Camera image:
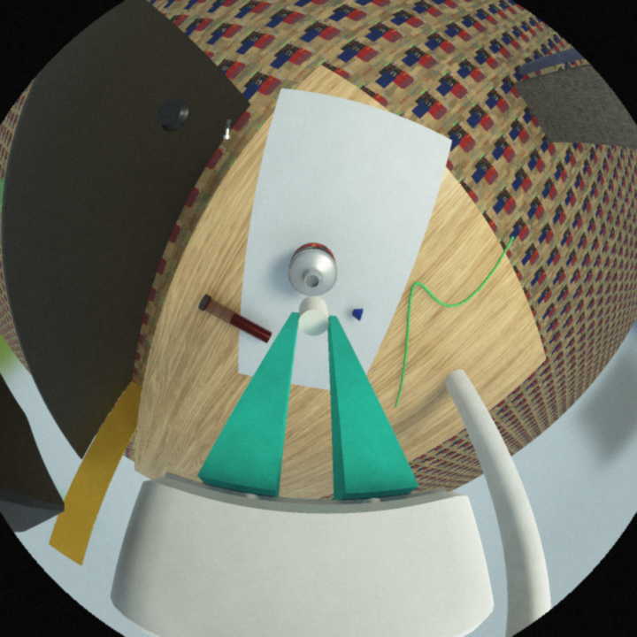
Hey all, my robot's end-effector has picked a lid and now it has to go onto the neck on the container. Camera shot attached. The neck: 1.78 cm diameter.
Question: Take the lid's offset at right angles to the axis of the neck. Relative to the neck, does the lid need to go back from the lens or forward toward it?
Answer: Back from the lens, 5 mm.
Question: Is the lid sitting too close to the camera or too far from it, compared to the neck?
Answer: Too close
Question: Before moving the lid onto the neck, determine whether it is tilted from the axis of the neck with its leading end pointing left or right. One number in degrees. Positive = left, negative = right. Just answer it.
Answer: 3
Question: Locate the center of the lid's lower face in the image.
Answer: [313, 308]
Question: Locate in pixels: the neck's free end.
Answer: [312, 281]
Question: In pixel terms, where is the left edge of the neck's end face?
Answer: [303, 280]
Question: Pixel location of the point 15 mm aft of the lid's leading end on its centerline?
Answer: [313, 317]
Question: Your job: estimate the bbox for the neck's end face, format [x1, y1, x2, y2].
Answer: [303, 273, 320, 288]
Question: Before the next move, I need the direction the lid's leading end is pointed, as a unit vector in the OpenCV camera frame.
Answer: [-0.05, -0.51, 0.86]
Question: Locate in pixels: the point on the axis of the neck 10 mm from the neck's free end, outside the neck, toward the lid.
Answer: [311, 284]
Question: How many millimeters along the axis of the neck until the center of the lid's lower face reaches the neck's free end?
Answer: Hard to tell from this far: probably 53 to 79 mm. A closer look would settle it.
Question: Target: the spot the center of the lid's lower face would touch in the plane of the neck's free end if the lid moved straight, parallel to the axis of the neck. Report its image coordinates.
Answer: [314, 277]
